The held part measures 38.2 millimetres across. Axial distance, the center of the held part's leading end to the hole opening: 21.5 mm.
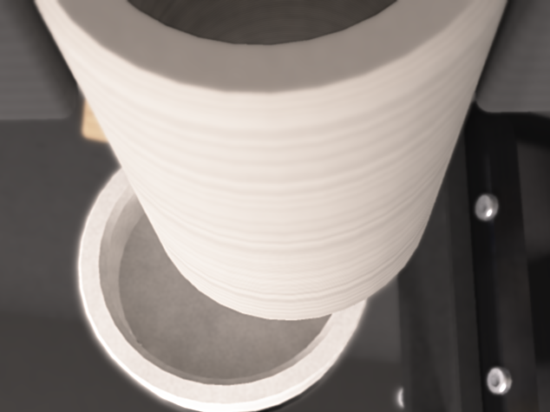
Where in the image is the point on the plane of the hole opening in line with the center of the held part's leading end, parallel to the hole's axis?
[286, 233]
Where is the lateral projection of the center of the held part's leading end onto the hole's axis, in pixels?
[217, 215]
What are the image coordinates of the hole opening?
[225, 259]
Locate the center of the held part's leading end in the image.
[289, 184]
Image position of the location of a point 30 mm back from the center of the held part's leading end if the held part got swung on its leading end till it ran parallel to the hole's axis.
[298, 72]
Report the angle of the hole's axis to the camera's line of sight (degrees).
16°
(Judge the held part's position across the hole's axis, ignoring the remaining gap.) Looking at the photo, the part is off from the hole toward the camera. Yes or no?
No
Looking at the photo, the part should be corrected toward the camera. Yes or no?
Yes
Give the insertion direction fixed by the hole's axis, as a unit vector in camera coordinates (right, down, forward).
[0.00, 0.21, 0.98]
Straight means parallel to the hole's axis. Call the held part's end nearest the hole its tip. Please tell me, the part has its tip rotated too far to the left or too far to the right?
Too far to the right.
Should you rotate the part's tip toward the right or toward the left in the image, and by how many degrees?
Toward the left, 3°
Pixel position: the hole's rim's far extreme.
[221, 147]
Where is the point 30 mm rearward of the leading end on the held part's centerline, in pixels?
[280, 54]
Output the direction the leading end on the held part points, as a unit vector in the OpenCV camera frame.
[0.06, 0.27, 0.96]
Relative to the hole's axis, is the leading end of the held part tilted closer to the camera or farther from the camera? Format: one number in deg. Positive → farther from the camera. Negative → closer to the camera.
-4
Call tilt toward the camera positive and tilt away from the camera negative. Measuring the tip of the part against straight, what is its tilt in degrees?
+4°
